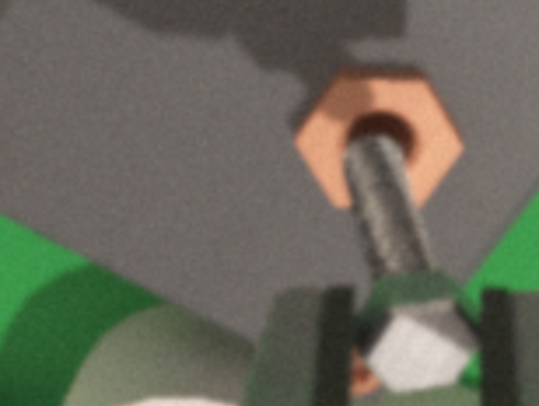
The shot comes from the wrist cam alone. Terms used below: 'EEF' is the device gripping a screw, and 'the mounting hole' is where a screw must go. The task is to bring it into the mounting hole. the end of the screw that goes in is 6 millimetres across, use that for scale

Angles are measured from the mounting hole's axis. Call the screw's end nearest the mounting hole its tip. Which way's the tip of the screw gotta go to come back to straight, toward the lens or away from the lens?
Away
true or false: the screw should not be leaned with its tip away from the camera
false
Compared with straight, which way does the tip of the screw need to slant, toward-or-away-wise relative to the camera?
Away from the camera
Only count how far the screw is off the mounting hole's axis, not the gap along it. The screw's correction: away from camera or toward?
Away from the camera.
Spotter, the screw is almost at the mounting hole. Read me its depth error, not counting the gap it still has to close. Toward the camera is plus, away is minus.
+3 mm
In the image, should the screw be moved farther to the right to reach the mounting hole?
Yes
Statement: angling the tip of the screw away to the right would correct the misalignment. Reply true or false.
true
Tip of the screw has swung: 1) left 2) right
1
